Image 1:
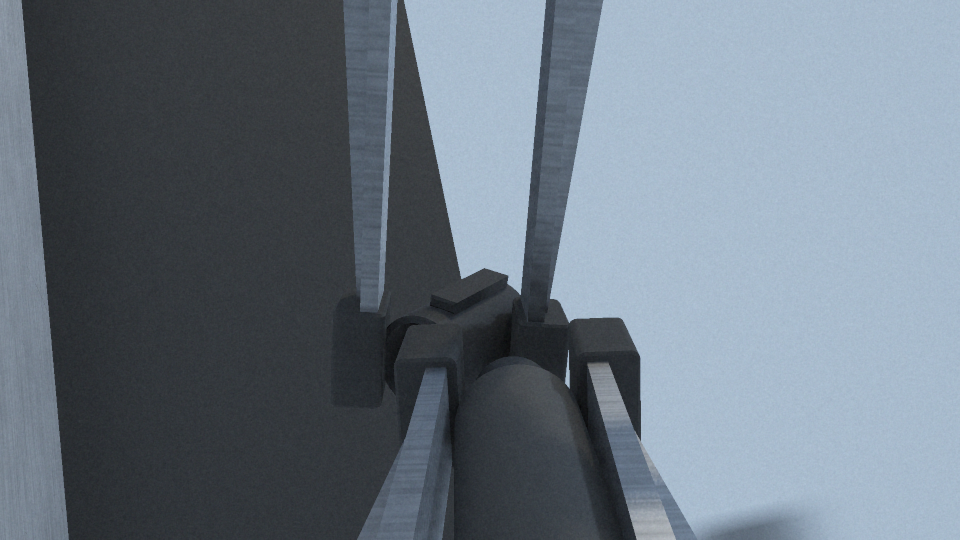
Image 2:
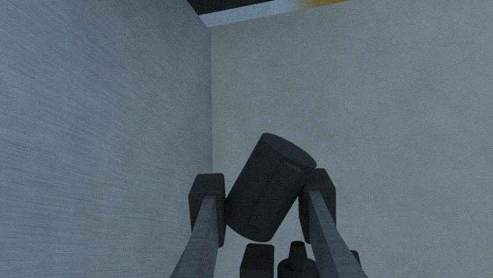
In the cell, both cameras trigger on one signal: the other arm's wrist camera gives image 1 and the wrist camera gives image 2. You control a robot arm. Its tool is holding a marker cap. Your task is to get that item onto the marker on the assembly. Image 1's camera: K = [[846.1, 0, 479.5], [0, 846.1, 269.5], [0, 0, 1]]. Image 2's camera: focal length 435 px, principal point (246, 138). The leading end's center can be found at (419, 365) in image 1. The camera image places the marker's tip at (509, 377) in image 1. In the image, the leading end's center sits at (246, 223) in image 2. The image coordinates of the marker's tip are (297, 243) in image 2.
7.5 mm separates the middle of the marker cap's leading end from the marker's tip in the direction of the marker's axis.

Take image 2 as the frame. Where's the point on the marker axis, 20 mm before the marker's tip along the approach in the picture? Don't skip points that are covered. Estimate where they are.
(296, 187)

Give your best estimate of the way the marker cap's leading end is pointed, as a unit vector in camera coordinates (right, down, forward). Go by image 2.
[-0.47, 0.84, 0.27]

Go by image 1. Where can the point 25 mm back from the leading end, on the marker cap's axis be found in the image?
(481, 327)

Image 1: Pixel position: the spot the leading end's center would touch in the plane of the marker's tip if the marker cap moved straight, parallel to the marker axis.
(417, 378)

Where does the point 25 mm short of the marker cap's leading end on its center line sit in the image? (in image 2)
(282, 161)

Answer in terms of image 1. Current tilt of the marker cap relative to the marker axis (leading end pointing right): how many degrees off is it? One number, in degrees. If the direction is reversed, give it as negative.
-31

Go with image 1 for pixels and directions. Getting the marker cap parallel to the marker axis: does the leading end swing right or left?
right

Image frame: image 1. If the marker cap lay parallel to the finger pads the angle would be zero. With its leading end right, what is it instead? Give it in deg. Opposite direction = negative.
-31

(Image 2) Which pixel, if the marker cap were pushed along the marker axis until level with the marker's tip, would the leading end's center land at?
(247, 243)

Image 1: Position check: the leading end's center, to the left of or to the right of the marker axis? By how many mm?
left, 17.2 mm

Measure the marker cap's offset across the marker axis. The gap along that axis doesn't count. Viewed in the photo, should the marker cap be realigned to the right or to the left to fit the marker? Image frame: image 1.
Right

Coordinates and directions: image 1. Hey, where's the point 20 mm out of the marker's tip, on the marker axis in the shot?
(503, 343)

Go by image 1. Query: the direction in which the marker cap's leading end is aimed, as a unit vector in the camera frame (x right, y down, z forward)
[-0.49, 0.24, -0.84]

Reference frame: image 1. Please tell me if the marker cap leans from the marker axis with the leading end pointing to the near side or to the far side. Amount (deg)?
far side, 2°

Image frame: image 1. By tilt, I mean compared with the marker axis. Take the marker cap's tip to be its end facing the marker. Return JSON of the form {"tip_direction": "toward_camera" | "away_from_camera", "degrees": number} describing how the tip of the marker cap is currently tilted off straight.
{"tip_direction": "away_from_camera", "degrees": 2}

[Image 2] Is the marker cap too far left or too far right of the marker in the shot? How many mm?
Left, 17.2 mm
